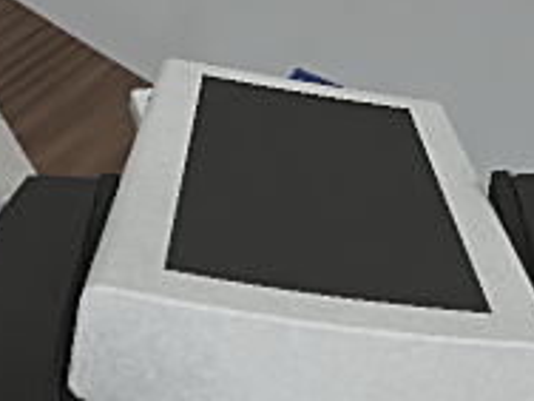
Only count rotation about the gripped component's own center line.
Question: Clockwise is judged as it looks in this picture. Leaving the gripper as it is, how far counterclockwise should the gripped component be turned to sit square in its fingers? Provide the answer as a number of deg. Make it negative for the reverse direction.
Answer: 11

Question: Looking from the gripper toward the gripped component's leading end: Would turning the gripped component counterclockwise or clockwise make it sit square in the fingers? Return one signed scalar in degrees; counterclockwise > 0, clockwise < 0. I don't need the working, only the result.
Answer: 11

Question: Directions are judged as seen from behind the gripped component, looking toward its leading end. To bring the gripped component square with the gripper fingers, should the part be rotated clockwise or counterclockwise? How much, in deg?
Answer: 11 degrees counterclockwise

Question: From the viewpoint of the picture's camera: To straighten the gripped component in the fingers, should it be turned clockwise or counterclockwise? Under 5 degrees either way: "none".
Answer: Counterclockwise
